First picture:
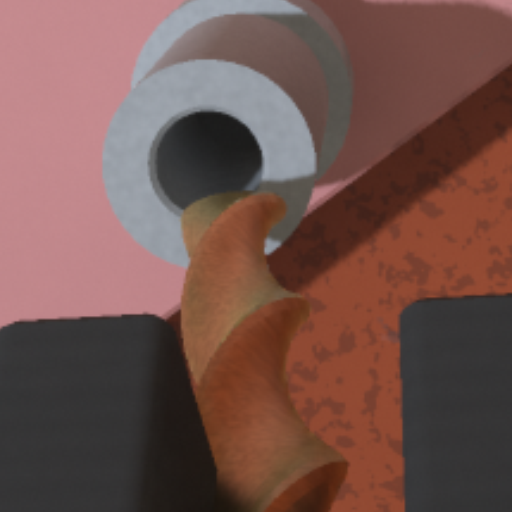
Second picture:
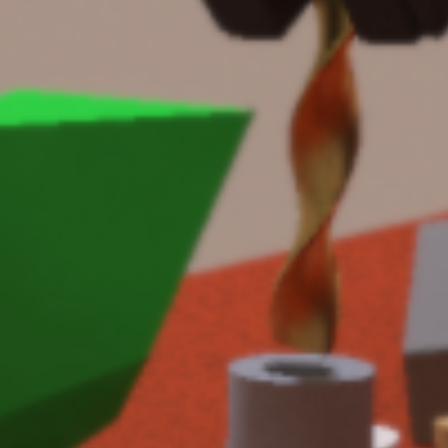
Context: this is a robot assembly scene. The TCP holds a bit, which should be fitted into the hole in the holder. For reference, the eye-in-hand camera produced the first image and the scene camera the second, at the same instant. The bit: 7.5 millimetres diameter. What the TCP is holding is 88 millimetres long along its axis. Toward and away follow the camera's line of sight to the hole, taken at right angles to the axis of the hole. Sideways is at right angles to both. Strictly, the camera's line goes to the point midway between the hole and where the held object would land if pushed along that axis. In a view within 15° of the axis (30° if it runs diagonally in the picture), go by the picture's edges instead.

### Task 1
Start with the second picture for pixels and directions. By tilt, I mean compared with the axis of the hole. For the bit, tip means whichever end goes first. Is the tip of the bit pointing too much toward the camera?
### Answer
No
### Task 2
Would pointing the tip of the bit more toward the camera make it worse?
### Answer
No
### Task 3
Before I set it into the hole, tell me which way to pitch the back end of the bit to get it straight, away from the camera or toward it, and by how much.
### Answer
Away from the camera by 7°
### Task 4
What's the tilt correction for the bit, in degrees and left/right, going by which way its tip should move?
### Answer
5° right
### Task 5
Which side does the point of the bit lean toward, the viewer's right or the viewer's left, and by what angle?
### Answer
The viewer's left, 5°
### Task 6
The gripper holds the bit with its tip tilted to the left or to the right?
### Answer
The tip is tilted to the left.
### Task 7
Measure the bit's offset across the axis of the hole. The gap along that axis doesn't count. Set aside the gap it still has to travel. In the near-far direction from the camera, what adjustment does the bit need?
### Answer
Move it farther from the camera.
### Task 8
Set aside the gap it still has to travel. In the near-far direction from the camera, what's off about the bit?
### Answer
It's too near the camera.
